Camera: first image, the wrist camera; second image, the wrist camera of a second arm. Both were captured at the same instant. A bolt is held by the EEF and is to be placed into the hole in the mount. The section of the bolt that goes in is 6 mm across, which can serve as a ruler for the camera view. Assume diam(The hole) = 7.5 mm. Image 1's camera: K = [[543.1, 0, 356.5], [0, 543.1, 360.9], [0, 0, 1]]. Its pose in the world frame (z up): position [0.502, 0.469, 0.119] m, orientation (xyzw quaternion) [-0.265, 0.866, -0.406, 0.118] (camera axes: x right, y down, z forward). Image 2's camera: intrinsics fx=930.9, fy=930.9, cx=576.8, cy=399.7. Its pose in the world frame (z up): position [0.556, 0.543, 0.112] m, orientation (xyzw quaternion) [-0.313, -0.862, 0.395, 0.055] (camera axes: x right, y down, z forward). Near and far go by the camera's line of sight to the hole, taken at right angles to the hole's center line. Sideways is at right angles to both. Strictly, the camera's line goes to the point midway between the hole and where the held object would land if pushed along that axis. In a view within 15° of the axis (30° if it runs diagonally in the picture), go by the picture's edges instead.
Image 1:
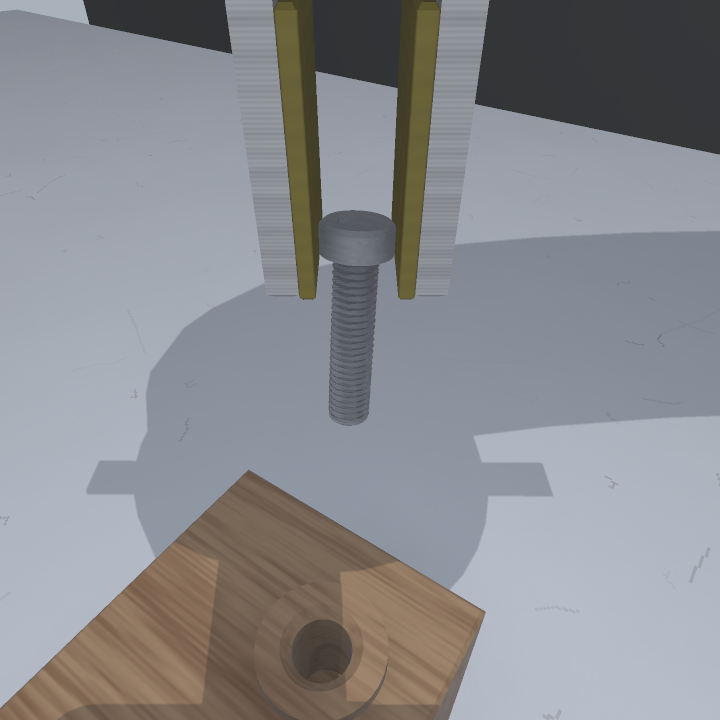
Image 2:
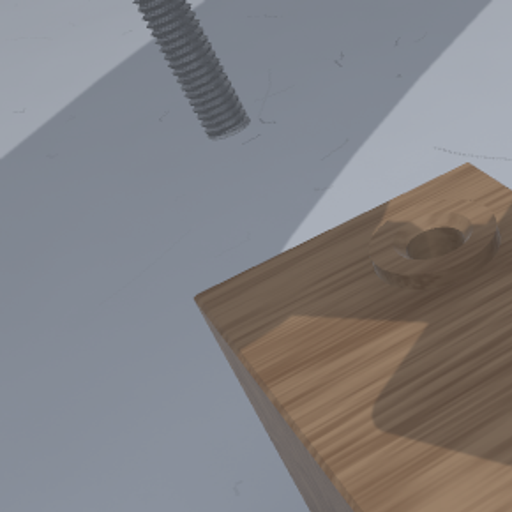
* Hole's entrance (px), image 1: (321, 645)
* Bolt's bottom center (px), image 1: (348, 414)
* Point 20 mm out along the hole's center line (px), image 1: (315, 557)
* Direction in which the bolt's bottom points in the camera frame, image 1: [-0.05, 0.85, 0.53]
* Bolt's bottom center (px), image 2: (229, 130)
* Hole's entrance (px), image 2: (432, 235)
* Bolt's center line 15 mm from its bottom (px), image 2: (167, 12)
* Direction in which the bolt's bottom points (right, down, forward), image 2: [0.27, 0.75, 0.60]
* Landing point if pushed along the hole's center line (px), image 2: (264, 208)
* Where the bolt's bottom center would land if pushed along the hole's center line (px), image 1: (348, 465)

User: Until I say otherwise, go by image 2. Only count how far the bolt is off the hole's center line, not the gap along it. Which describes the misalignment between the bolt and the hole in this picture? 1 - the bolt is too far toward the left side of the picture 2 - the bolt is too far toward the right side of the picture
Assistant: 1

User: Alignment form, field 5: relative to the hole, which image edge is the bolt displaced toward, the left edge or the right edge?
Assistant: Left edge

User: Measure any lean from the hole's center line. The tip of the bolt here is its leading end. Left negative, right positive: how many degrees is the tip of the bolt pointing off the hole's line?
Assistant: 5°

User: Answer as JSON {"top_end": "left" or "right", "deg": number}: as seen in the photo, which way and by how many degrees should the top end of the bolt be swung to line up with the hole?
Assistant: {"top_end": "right", "deg": 5}

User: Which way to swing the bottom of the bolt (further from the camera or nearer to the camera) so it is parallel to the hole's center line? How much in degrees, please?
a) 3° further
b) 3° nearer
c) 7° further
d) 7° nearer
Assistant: c

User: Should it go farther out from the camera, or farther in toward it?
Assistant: Farther in toward the camera, 20.4 mm.

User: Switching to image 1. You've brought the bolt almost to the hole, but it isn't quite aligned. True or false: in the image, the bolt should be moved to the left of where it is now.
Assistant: True

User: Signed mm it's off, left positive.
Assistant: -4.3 mm
